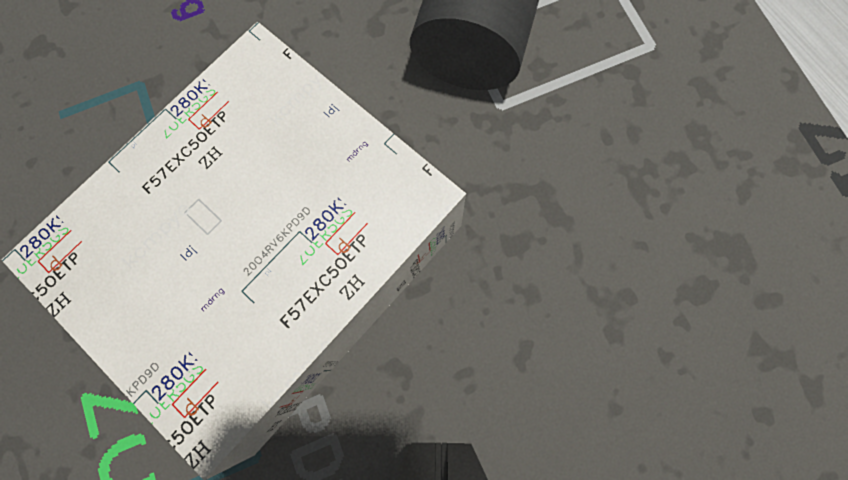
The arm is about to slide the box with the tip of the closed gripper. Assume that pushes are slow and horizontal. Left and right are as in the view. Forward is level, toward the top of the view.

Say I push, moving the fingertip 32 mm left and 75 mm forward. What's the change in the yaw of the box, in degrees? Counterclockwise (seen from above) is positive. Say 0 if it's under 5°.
30

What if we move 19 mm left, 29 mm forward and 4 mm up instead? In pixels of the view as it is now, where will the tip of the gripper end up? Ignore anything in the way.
(374, 341)

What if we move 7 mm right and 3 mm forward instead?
(465, 436)

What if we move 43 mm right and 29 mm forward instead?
(589, 342)
